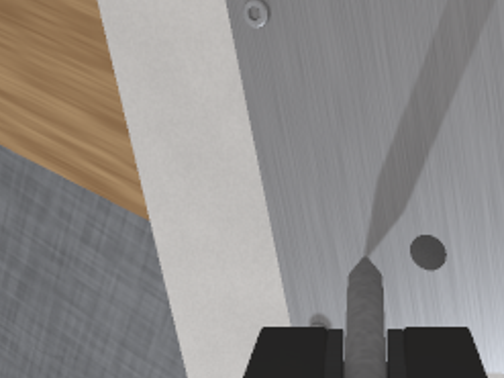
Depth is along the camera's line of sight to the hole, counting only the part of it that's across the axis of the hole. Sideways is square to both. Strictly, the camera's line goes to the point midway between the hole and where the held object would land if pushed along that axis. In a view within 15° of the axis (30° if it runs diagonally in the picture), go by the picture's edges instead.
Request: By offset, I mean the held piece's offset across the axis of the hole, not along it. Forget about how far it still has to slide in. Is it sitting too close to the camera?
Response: No
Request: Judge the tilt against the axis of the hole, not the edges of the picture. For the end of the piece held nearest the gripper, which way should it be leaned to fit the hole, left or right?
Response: left
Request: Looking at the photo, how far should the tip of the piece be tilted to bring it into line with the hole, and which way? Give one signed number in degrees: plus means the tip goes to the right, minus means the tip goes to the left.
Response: 18°
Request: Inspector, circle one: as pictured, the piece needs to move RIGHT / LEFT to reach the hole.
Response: Right
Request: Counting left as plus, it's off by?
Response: 6 mm
